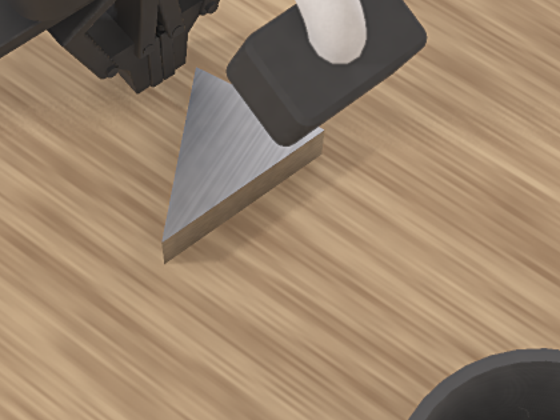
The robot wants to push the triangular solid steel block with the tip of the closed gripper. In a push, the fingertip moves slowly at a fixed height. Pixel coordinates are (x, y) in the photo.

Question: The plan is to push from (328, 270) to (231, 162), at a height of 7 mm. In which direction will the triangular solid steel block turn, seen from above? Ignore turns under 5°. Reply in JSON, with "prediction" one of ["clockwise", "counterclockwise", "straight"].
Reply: {"prediction": "straight"}
